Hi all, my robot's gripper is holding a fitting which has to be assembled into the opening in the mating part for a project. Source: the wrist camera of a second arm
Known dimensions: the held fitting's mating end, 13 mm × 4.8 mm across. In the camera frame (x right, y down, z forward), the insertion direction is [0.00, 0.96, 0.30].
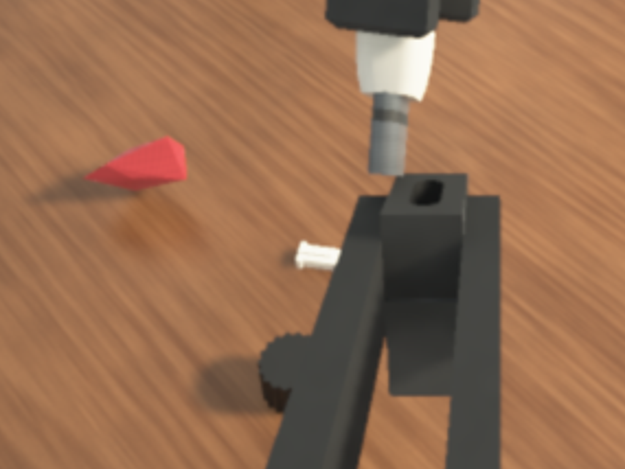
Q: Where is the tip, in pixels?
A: (386, 174)
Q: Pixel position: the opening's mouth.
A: (427, 192)
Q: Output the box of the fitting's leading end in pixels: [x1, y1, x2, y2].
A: [368, 173, 402, 175]
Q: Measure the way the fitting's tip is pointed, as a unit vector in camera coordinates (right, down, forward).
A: [-0.07, 1.00, -0.02]
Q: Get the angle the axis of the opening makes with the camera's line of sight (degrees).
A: 71
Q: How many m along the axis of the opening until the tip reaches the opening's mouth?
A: 0.0021 m
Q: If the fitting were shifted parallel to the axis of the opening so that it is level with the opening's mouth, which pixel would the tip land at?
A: (386, 186)
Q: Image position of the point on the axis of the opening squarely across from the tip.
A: (426, 180)
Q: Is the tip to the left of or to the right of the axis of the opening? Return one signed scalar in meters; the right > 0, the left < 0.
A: -0.0068
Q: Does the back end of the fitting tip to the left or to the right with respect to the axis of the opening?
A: right
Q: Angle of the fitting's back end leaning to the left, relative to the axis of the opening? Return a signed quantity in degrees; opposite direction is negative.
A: -6
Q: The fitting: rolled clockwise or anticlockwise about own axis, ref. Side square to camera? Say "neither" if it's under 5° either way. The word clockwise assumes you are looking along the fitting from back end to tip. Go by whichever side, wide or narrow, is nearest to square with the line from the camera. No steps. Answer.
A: clockwise
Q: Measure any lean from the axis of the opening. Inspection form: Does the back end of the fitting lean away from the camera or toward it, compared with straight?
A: The back end leans 17° away from the camera.
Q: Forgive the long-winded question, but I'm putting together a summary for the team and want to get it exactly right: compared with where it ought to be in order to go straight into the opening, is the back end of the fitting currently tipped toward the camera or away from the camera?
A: Away
